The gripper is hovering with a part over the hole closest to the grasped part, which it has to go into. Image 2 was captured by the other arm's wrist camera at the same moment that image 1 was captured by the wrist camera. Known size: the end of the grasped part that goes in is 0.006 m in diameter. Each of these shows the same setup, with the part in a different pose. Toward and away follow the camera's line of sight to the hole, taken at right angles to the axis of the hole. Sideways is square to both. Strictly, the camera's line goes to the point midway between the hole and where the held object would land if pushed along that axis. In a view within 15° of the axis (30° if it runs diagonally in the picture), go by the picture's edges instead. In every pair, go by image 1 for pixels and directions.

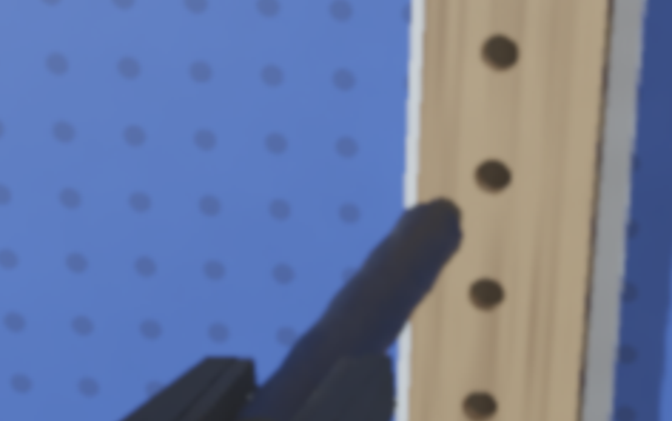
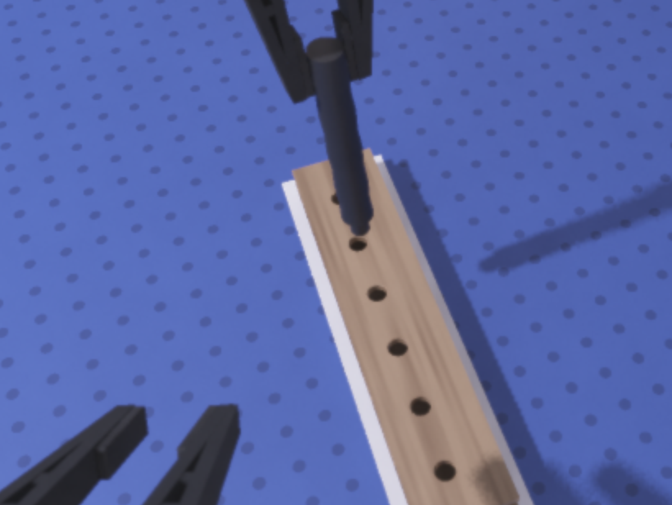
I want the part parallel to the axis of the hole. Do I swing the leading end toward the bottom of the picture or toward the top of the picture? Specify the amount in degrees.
0°
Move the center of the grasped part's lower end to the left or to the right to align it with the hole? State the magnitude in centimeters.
right, 0.01 cm
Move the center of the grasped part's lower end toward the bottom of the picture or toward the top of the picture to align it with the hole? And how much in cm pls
down, 0.46 cm
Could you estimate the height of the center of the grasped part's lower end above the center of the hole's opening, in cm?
2.98 cm

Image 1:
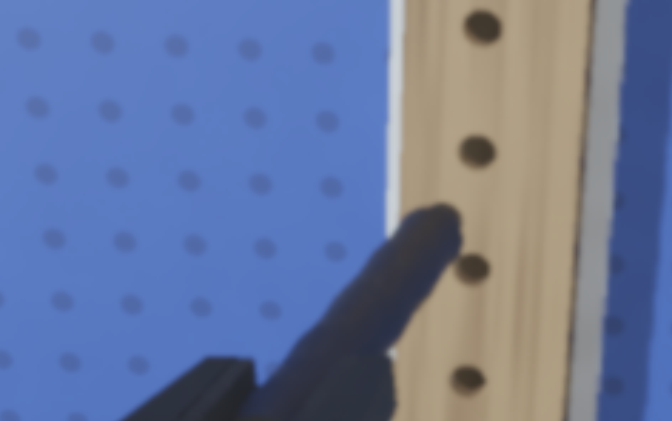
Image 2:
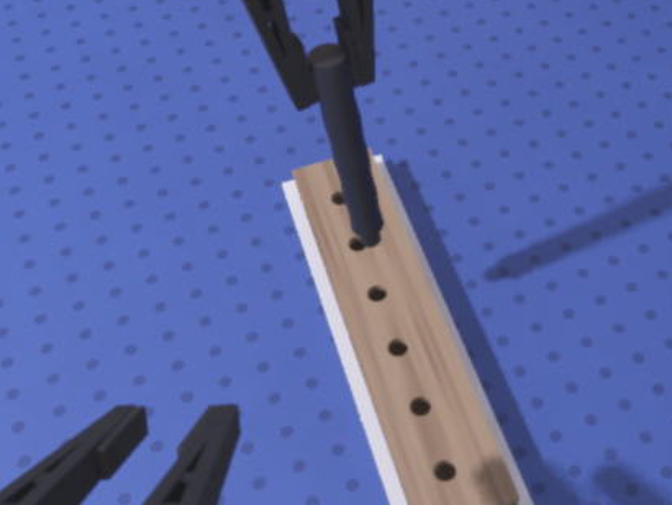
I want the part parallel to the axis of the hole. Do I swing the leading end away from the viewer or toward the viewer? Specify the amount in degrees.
toward, 2°
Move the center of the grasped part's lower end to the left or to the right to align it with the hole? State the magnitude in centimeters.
left, 0.10 cm
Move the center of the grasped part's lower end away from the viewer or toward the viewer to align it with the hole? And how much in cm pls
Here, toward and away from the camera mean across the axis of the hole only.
away, 0.08 cm
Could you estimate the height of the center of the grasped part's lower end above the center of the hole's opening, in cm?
2.83 cm

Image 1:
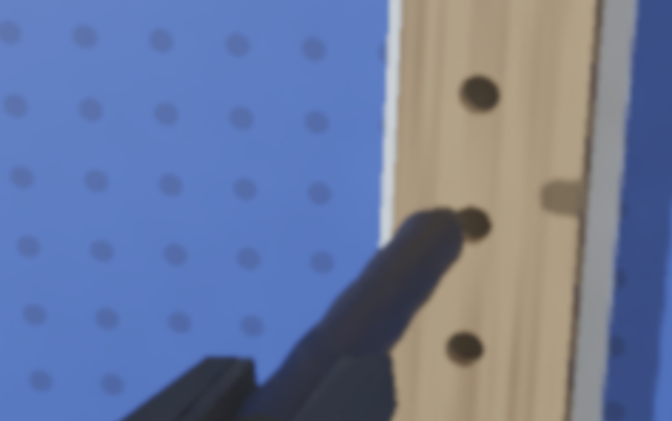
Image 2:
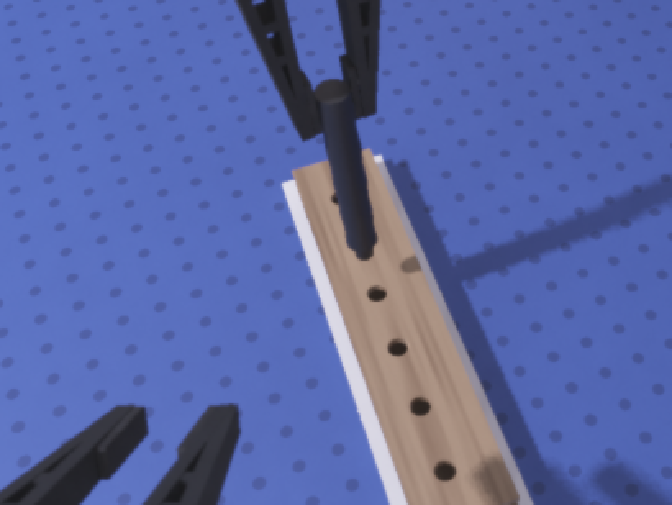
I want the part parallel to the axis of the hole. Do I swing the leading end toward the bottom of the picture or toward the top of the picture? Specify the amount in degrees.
0°
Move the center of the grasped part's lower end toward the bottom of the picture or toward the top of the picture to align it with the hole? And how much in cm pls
down, 0.58 cm
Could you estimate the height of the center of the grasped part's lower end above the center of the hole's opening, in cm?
1.52 cm

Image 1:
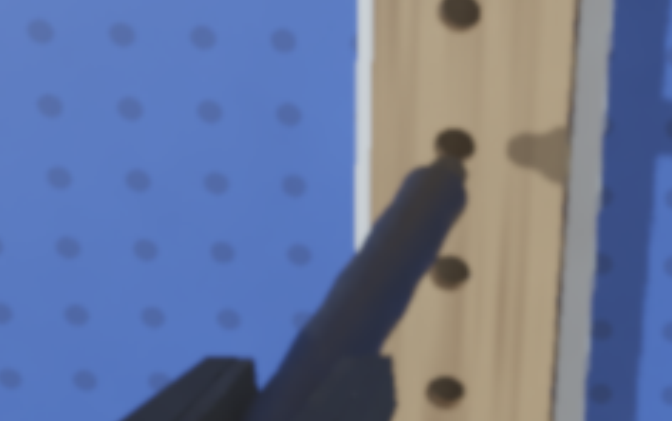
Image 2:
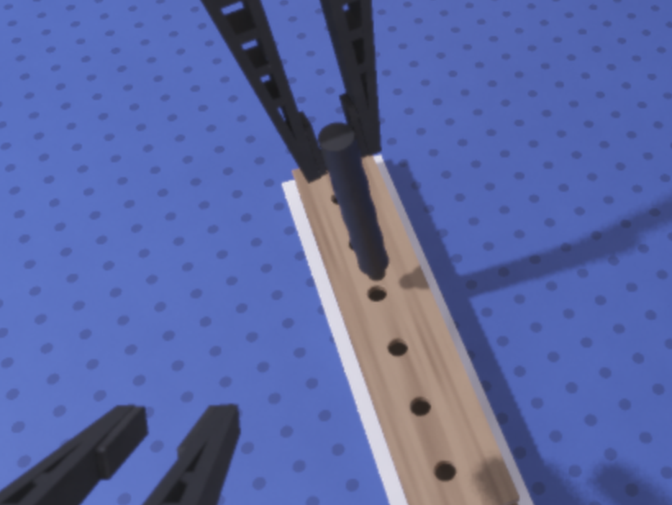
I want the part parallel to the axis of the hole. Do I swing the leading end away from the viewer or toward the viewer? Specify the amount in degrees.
away, 5°
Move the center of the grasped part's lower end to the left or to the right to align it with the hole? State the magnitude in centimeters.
left, 0.10 cm
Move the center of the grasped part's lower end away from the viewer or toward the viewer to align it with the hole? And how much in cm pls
away, 0.07 cm
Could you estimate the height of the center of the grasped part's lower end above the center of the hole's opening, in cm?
1.05 cm
